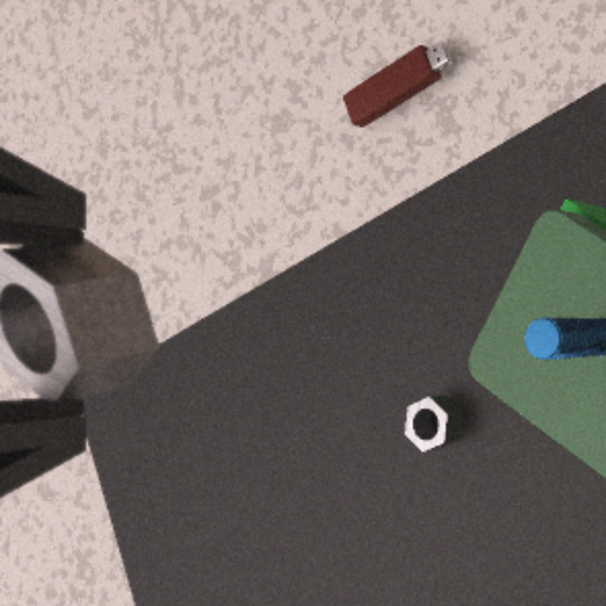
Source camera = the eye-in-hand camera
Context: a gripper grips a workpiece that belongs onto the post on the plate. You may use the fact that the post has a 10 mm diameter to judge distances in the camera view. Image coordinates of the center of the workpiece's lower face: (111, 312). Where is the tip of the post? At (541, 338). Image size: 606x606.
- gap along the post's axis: 9.0 cm
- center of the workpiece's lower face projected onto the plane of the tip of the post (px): (550, 317)
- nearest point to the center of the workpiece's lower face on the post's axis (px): (98, 352)
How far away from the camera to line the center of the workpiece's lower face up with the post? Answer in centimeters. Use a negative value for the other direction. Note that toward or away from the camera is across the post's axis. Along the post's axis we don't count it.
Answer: 0.2
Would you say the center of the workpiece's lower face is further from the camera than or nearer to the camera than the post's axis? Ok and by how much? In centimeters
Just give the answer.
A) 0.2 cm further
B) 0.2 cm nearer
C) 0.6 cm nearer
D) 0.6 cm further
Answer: B
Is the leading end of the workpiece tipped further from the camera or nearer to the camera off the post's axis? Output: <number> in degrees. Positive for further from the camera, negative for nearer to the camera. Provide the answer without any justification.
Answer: -6
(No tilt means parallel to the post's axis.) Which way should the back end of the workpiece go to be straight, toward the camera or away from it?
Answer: Toward the camera, by 6°.
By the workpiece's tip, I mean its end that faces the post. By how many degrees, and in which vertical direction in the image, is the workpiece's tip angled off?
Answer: 14° up
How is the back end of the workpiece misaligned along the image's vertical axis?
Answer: Tilted down
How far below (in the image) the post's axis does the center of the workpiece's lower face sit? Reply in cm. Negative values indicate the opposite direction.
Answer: -0.5
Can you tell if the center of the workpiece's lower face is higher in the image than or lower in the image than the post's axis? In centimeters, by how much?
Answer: higher, 0.5 cm
